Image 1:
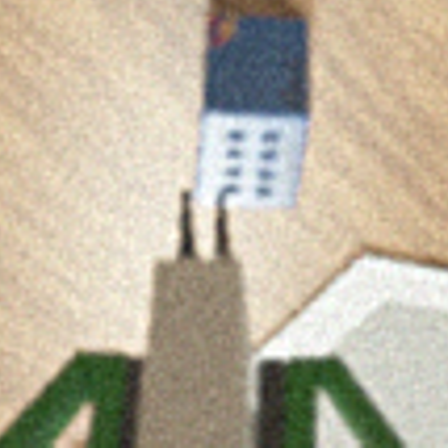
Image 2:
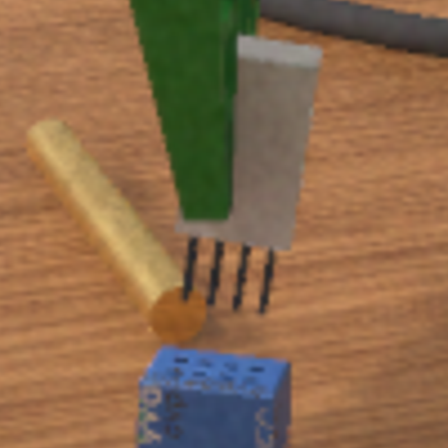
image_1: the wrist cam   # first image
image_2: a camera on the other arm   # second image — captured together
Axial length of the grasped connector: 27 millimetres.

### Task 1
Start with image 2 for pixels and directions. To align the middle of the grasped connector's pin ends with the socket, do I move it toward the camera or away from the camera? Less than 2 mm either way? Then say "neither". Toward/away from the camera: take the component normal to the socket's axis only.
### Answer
Toward
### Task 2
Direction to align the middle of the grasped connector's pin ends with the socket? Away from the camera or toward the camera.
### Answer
Toward
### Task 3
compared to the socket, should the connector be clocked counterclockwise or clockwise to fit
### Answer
clockwise
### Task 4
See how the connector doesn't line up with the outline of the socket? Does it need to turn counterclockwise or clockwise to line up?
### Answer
clockwise
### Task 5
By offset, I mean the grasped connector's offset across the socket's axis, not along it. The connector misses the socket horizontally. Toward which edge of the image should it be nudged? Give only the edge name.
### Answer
left
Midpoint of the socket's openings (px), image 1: [250, 164]
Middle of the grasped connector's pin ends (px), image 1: [207, 222]
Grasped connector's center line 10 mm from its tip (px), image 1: [203, 327]
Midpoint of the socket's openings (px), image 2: [216, 369]
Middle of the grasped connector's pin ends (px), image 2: [224, 302]
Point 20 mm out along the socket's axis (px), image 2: [221, 175]
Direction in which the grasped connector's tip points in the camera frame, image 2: [-0.15, 0.95, 0.28]
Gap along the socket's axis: 5.8 mm
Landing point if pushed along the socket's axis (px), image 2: [223, 356]
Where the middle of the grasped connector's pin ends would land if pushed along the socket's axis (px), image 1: [211, 162]
